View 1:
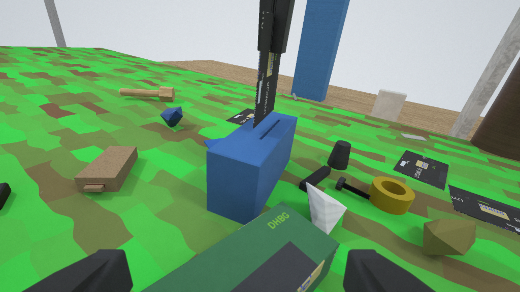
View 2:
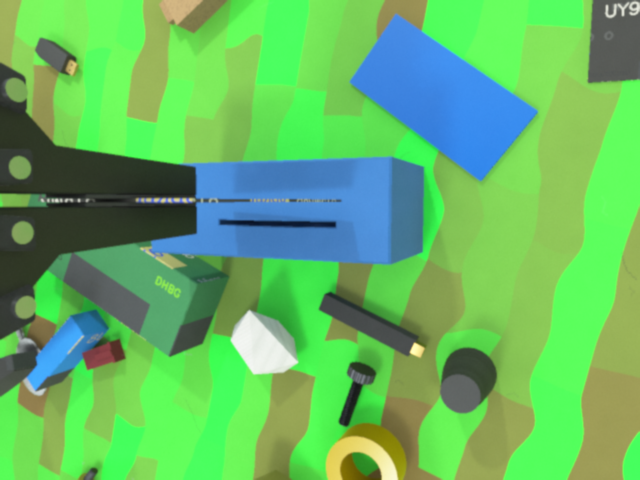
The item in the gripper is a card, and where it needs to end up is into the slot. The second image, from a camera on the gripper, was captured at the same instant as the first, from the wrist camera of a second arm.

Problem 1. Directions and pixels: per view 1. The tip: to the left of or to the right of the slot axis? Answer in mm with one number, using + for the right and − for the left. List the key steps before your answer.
Tip at (264, 118), slot at (270, 128)
Gap along the axis ≈ 6.1 mm
Pushed straight in, it lands at (263, 123)
Its miss has a component of 7.7 px to the left
Scale that way ≈ 1.04 px/mm
Offset = 7.7 / 1.04 = 7.4 mm
Final answer: -7.4
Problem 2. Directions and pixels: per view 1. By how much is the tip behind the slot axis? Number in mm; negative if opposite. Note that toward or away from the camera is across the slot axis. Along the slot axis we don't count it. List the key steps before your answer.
View 1: tip at (264, 118), slot at (270, 128)
View 2: tip at (280, 200), slot at (274, 223)
Let g be the gap along the axis, d the offset away from view 1's camera, and s the offset to the right in view 1
s ≈ -7.4 mm
In view 1 it looks 8.9 mm out along the axis: 0.93 g + 0.38 d + 0.01 s = 8.9
In view 2 it looks -3.3 mm out along the axis: 0.48 g - 0.86 d - 0.19 s = -3.3
Solving: g = 6.0 mm, d = 8.8 mm
Final answer: +8.8
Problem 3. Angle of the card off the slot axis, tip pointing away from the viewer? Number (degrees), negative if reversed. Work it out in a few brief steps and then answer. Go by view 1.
If it were straight, the card would be seen about 70° from end-on
It's seen about 67° from end-on
Its tail end leans 70 - 67 = 3° toward the viewer, so its tip points away from the viewer
Final answer: +3
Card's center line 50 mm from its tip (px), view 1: (270, 63)
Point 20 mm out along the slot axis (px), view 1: (273, 107)
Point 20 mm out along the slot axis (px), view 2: (249, 225)
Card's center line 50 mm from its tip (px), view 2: (200, 200)
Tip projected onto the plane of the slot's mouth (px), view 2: (287, 200)
